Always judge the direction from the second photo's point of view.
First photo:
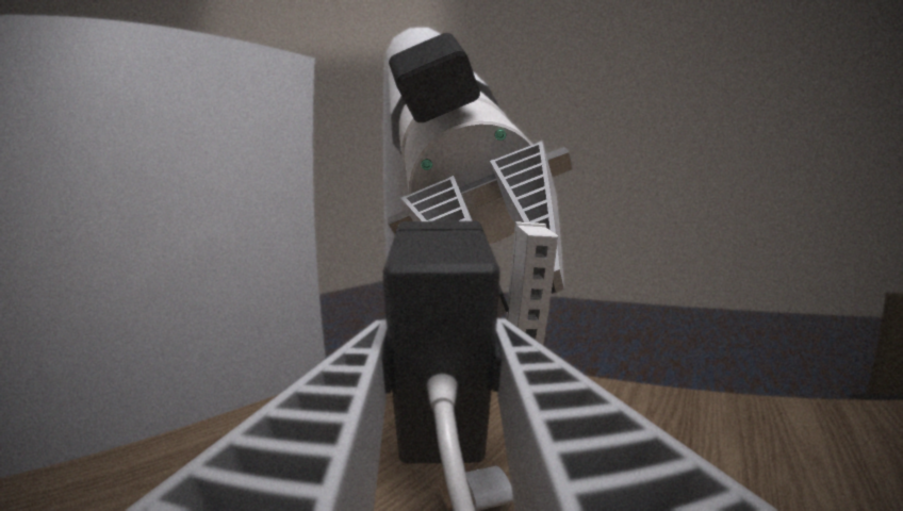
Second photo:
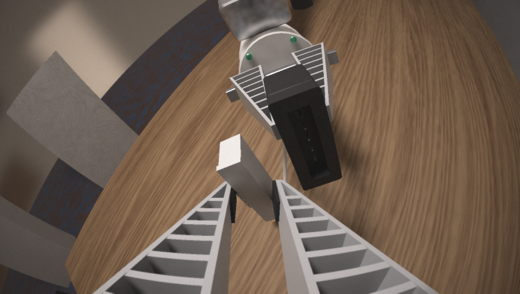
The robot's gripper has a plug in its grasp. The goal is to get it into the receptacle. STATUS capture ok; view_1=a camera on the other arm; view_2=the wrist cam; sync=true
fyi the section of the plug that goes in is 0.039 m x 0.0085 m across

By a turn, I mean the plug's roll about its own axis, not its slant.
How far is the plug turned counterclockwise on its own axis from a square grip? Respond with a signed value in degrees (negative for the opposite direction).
25
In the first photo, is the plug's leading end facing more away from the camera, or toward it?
toward
